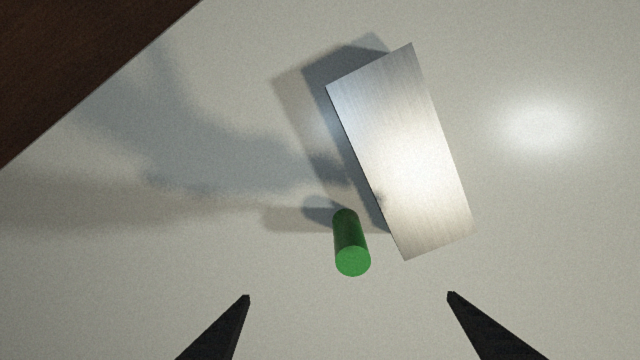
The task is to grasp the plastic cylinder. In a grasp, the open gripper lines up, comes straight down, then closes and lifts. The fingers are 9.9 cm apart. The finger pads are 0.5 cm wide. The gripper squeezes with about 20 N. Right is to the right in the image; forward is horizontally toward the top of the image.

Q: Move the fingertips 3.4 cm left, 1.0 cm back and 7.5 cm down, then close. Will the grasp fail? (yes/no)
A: yes

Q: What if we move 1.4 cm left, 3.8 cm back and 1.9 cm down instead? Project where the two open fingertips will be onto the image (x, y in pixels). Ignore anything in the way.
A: [240, 328] and [401, 326]

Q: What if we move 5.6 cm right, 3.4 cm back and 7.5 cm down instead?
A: [345, 267] and [469, 265]

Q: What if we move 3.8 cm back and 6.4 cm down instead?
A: [275, 280] and [403, 278]

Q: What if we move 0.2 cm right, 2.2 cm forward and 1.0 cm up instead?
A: [244, 275] and [468, 271]

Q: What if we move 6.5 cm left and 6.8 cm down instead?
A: [187, 233] and [319, 230]

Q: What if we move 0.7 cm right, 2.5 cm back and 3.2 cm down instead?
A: [276, 295] and [430, 292]

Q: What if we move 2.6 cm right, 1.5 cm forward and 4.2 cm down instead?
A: [306, 232] and [462, 229]

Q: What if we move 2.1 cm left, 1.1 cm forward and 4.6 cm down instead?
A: [234, 234] and [385, 231]
